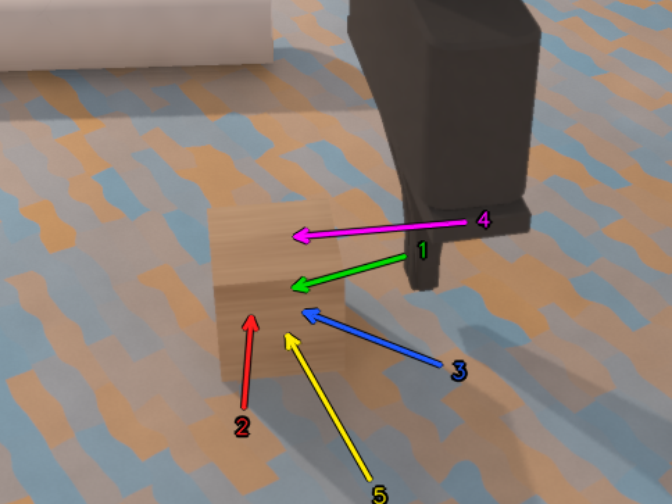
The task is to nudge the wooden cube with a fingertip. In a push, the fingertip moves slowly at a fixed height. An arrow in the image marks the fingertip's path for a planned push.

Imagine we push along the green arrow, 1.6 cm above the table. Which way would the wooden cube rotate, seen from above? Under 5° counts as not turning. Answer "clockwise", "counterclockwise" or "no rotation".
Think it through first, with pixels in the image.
The push goes from [404, 256] to [294, 287].
In the image, it goes mostly left.
The center of mass is at [275, 288].
The push's line passes through the center of mass.
Pushing left, through the center of mass, slides it with almost no turn.
Answer: no rotation
